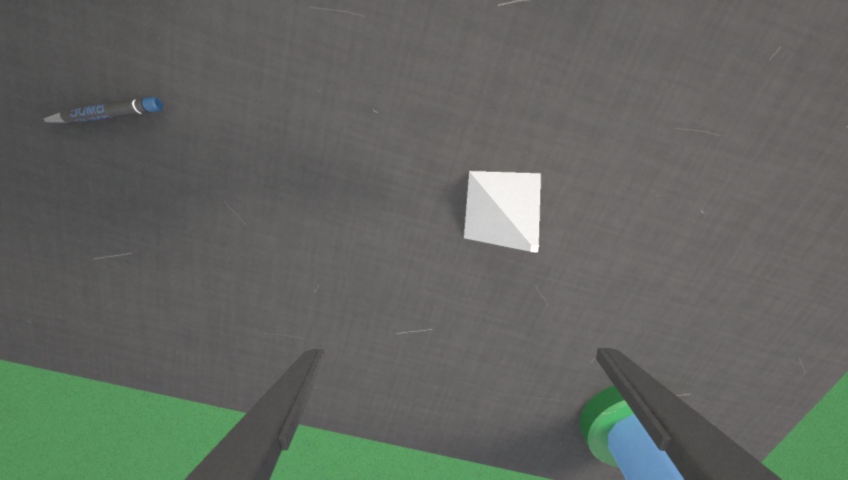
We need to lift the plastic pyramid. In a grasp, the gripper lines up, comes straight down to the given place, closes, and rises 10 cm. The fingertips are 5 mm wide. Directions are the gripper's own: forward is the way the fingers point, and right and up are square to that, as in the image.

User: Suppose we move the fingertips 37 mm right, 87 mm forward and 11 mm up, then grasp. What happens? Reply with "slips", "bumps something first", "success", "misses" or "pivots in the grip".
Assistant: success
